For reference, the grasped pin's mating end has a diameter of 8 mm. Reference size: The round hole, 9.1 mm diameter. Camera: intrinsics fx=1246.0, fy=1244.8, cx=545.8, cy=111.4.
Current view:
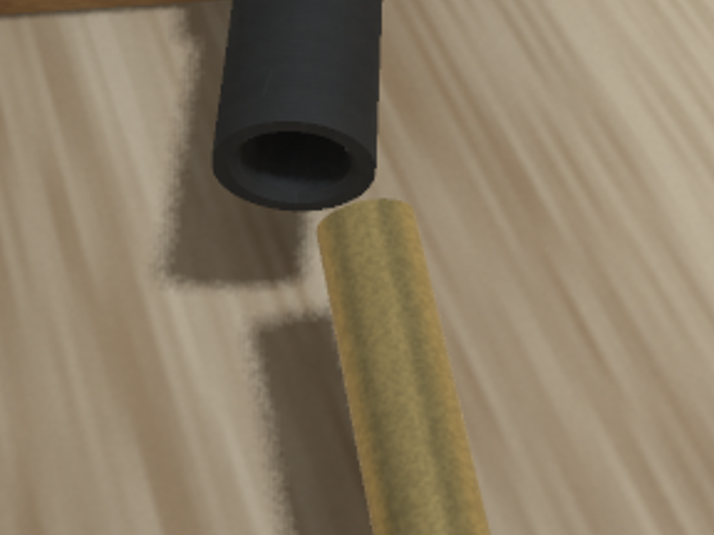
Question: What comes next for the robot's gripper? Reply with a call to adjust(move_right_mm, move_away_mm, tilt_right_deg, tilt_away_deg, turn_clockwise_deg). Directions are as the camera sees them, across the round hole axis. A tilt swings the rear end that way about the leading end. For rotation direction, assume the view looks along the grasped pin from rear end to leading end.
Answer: adjust(-6.0, -0.1, -13, -3, 0)
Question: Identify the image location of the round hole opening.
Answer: (294, 168)
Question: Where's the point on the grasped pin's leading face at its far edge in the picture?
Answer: (362, 246)
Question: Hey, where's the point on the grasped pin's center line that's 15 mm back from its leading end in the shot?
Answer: (403, 399)
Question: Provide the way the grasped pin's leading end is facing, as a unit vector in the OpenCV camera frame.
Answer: [-0.26, -0.83, 0.50]
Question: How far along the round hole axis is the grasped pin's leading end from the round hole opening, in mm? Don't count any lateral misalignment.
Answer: 5 mm
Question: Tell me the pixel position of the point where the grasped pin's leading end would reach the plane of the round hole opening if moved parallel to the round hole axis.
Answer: (368, 173)
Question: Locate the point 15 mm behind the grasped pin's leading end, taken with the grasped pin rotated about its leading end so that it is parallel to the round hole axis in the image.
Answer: (358, 399)
